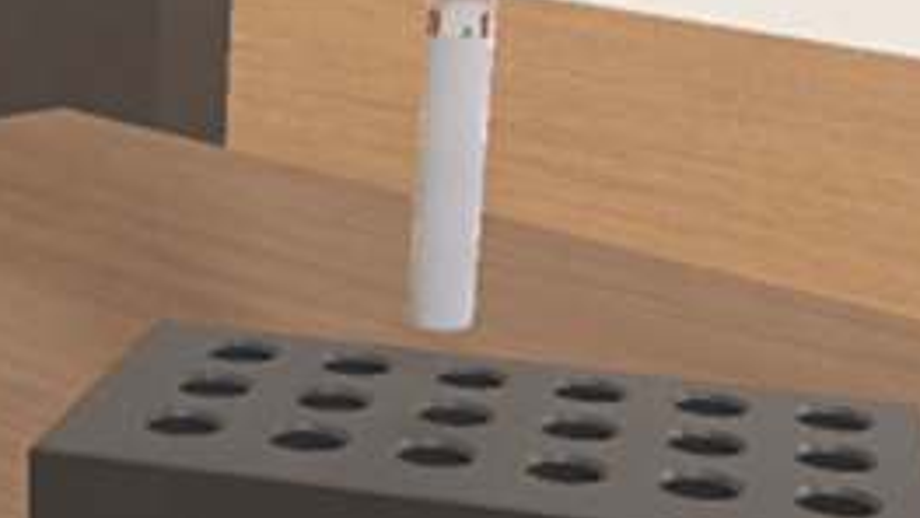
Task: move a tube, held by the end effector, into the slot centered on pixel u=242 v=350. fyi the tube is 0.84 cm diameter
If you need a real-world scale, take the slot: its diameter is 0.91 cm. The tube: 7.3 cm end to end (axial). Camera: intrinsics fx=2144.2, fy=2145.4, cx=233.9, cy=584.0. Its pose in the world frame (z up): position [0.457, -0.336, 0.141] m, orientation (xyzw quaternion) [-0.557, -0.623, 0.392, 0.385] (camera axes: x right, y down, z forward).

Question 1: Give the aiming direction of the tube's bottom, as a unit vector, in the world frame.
[0.06, 0.01, -1.00]

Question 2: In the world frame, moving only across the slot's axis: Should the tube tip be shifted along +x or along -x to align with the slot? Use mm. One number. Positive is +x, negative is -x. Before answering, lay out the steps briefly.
Move right ≈ -25.9 mm, along [-0.02, 1.00, 0.00]
Move to the far side ≈ 10.1 mm, along [-1.00, -0.02, 0.00]
x: -25.9 × -0.02 + 10.1 × -1.0 = -9.6 mm
Final answer: -9.6

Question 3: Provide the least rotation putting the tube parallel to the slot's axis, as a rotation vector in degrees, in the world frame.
[-1, 4, 0]

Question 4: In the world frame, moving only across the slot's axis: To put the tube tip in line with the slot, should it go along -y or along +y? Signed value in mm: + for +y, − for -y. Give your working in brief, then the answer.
Move right ≈ -25.9 mm, along [-0.02, 1.00, 0.00]
Move to the far side ≈ 10.1 mm, along [-1.00, -0.02, 0.00]
y: -25.9 × 1.0 + 10.1 × -0.02 = -26.1 mm
Final answer: -26.1

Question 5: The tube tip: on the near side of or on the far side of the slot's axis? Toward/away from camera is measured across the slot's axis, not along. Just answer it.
Near side

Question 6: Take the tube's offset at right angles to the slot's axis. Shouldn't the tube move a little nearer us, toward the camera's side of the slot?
No

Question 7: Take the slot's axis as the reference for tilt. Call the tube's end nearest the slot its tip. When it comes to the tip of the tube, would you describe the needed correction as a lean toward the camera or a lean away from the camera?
Away

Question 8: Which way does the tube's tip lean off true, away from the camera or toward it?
Toward

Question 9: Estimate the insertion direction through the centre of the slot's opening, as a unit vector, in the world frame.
[0.00, 0.00, -1.00]
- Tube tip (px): (439, 323)
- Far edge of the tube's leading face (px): (438, 317)
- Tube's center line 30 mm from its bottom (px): (455, 87)
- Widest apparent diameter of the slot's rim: 67 px
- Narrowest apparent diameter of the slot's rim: 20 px
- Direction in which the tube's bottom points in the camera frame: [-0.04, 0.94, 0.34]

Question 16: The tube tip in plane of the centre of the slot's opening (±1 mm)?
No
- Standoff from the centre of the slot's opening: 8.3 mm
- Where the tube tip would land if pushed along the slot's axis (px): (434, 385)
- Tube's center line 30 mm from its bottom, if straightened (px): (459, 90)
